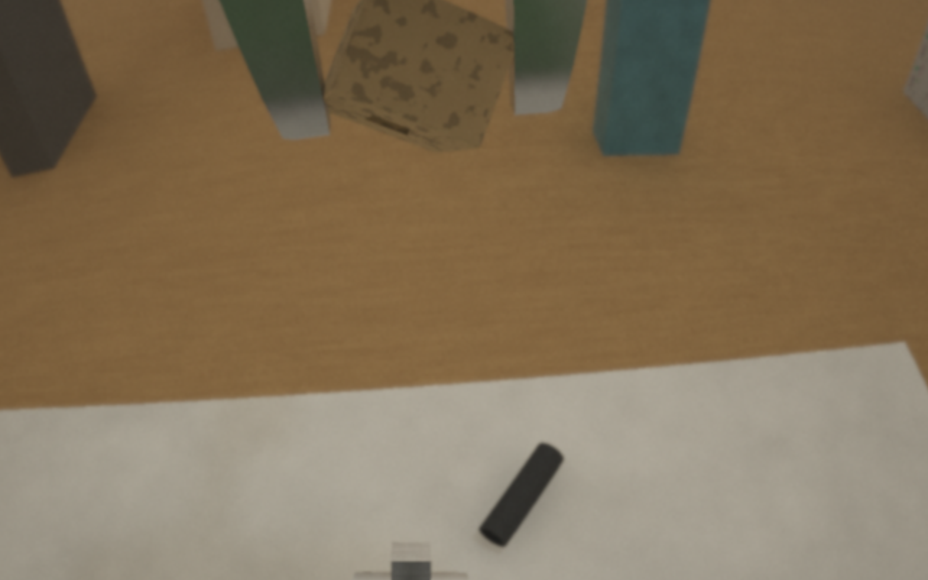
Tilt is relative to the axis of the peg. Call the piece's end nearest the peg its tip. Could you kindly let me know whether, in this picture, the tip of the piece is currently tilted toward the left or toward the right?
The tip is tilted toward the left.
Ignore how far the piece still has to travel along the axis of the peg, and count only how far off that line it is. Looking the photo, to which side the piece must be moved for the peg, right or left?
Right
